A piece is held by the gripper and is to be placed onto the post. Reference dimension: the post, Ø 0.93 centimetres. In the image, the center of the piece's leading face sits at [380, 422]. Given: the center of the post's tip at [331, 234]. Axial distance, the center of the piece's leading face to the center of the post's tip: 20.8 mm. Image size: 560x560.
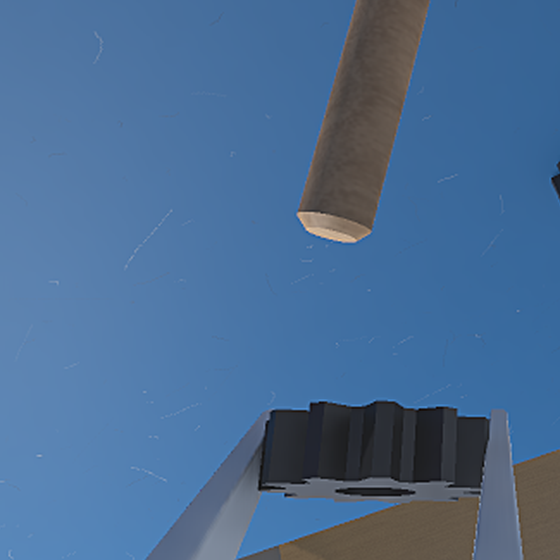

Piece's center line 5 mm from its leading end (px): [377, 465]
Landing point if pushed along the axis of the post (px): [420, 256]
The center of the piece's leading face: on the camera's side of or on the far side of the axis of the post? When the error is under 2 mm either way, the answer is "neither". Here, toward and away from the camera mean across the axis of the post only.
neither
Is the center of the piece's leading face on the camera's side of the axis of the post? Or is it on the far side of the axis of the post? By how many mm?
Far side, 0.7 mm
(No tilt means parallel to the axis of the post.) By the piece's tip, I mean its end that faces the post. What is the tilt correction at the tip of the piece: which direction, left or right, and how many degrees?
Right, 9°
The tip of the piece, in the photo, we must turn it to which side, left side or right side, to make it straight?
right
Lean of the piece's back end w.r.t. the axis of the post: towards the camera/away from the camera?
Towards
